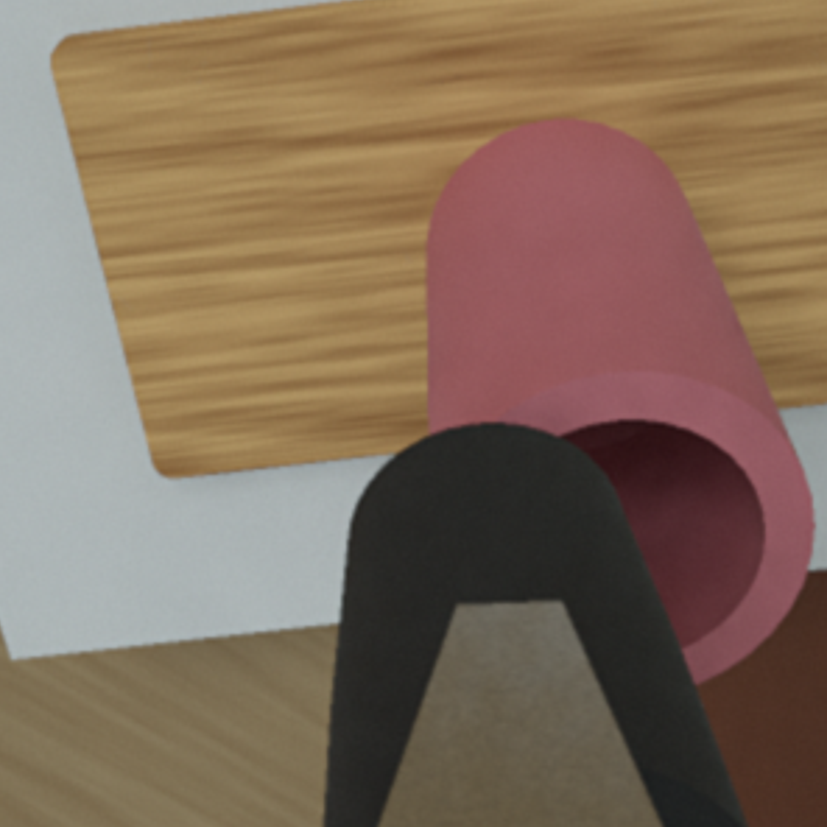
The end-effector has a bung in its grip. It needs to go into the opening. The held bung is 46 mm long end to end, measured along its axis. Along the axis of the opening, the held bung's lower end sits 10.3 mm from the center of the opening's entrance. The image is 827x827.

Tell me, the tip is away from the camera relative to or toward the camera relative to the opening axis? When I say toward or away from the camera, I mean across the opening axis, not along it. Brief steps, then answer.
Tip at (486, 546), opening at (622, 547)
Gap along the axis ≈ 10.3 mm
Pushed straight in, it lands at (482, 488)
Its miss has a component of 79.3 px toward the camera
Scale that way ≈ 9.2 px/mm
Offset = 79.3 / 9.2 = 8.6 mm
Answer: Toward
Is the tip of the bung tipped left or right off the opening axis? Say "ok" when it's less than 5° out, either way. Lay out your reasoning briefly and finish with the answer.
Tip at (486, 546)
10 mm back along its center line: (496, 611)
If it were straight, that would be at (491, 609)
The difference has a component of 4.8 px right
At about 12.26 px/mm, that's 4.8 / 12.26 = 0.4 mm
Its back end leans asin(0.4 / 10) = 2° that way, so its tip points left
Answer: ok
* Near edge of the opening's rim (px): (607, 421)
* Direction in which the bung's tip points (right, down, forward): [-0.08, -0.56, 0.83]
